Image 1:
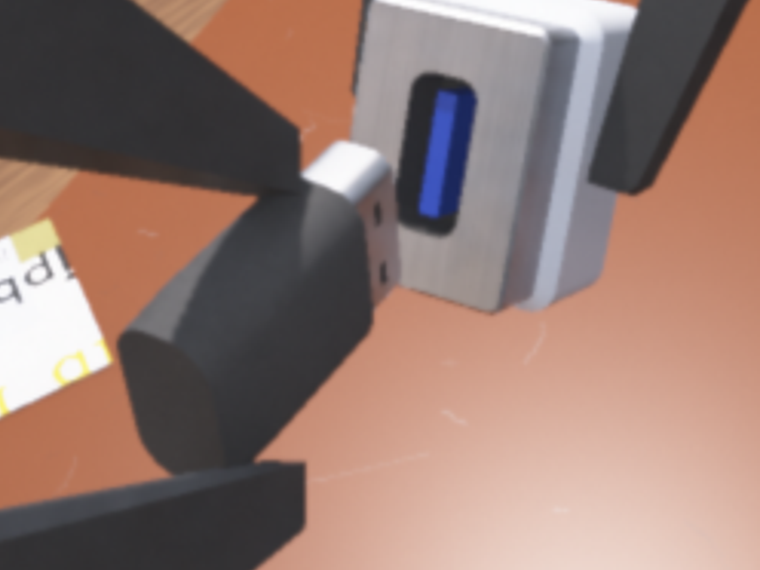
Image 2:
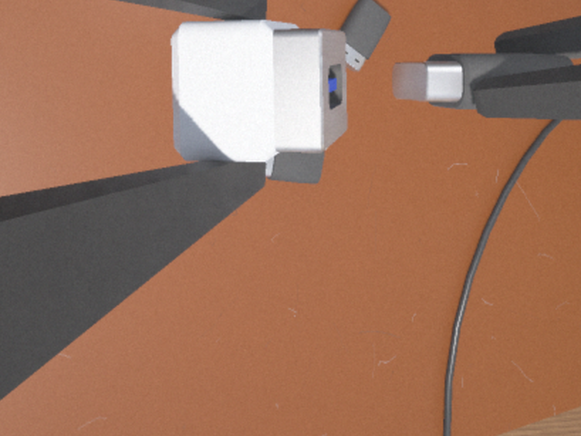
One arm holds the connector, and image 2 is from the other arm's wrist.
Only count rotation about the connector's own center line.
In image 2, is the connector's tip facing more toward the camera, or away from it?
Toward
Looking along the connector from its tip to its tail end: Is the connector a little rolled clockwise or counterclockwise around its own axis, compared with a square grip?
Counterclockwise
